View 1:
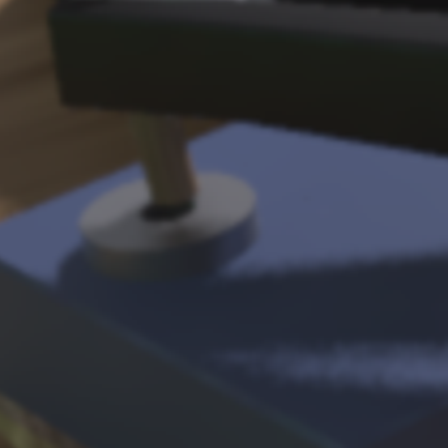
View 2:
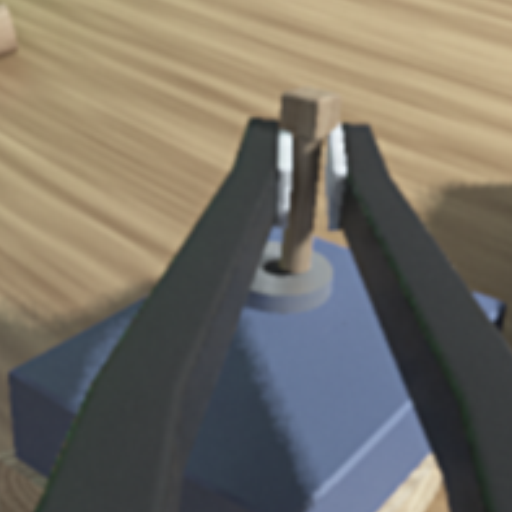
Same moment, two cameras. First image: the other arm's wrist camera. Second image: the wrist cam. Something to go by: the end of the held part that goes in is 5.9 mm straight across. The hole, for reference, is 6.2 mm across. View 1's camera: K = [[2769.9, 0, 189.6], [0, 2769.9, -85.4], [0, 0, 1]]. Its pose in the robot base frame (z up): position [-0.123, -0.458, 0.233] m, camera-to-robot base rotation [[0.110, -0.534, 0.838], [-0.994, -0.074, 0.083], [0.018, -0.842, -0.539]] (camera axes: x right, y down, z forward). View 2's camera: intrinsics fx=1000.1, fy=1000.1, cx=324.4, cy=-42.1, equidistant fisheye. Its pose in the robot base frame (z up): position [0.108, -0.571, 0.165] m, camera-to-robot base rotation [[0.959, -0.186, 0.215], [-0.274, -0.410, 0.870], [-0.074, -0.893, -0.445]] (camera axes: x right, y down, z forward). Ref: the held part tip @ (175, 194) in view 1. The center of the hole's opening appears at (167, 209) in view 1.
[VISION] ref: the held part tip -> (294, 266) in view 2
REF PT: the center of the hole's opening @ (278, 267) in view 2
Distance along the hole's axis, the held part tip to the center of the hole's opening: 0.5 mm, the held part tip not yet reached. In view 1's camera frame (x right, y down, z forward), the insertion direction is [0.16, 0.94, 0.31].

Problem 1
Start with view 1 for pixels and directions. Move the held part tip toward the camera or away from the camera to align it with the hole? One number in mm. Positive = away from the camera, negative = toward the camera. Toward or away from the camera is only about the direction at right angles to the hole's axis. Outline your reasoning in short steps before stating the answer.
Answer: View 1: tip at (175, 194), hole at (167, 209)
View 2: tip at (294, 266), hole at (278, 267)
Let g be the gap along the axis, d the offset away from view 1's camera, and s the offset to the right in view 1
s ≈ 1.3 mm
In view 1 it looks 1.5 mm out along the axis: 0.91 g + 0.41 d = 1.5
In view 2 it looks 3.0 mm across the axis (right is positive): 0.89 d + 0.46 s = 3.0
Solving: g = 0.4 mm, d = 2.7 mm
=> -2.7
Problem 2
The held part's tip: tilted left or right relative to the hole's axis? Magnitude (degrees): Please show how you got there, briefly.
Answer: Tip at (175, 194)
10 mm back along its center line: (153, 116)
If it were straight, that would be at (161, 117)
The difference has a component of 7.8 px left
At about 8.59 px/mm, that's 7.8 / 8.59 = 0.9 mm
Its back end leans asin(0.9 / 10) = 5° that way, so its tip points right
=> Right, 5 deg
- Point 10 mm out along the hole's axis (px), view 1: (153, 131)
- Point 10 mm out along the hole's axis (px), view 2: (282, 221)
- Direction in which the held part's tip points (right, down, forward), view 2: [-0.10, 0.99, 0.09]
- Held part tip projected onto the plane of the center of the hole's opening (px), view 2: (294, 268)
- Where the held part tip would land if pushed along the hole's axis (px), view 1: (176, 198)
